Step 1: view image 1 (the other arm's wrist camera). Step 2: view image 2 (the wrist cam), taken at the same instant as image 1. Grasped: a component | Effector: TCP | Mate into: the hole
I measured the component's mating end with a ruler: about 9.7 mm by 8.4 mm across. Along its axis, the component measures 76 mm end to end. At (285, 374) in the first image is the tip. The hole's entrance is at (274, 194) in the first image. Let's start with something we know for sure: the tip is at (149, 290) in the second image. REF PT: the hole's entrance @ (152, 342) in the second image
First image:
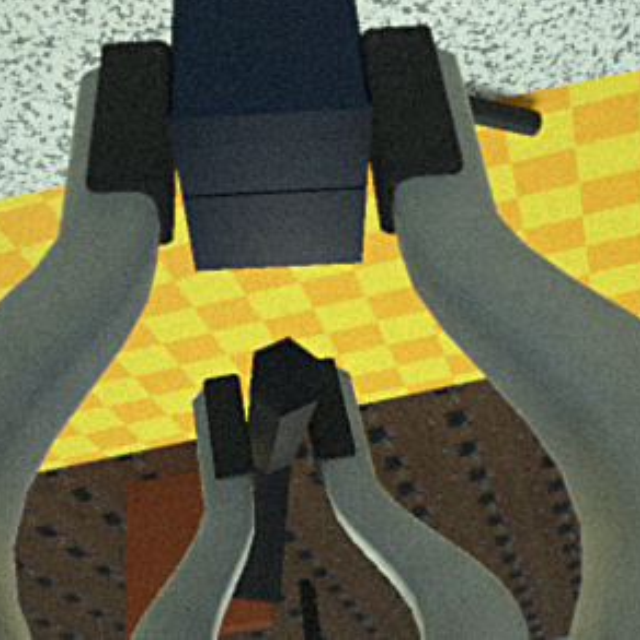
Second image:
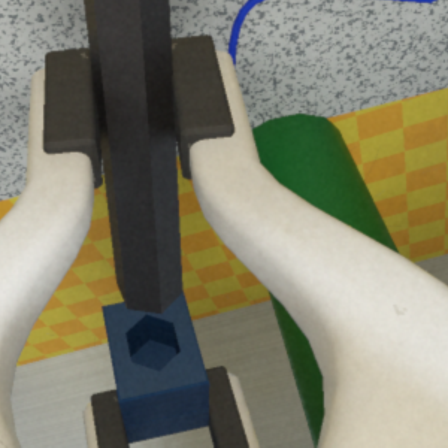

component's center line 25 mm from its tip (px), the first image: (278, 408)
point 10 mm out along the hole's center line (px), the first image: (277, 246)
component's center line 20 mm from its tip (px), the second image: (140, 183)
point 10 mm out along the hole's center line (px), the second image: (149, 318)
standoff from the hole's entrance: 30.8 mm
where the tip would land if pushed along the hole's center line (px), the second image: (159, 371)
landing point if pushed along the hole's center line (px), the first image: (277, 237)
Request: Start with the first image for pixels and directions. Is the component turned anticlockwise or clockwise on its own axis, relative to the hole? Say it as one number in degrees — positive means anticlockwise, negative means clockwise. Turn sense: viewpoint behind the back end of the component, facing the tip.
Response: +8
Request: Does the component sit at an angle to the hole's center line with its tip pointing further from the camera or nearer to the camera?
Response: nearer
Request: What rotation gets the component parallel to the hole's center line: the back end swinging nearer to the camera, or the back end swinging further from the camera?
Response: nearer
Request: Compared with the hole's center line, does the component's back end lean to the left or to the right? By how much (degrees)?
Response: 3 degrees left
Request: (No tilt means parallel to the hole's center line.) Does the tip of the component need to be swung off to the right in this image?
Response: No.
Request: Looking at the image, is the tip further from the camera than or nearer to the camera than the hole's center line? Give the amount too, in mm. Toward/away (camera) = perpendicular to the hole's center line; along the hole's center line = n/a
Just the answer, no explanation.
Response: 5.2 mm nearer
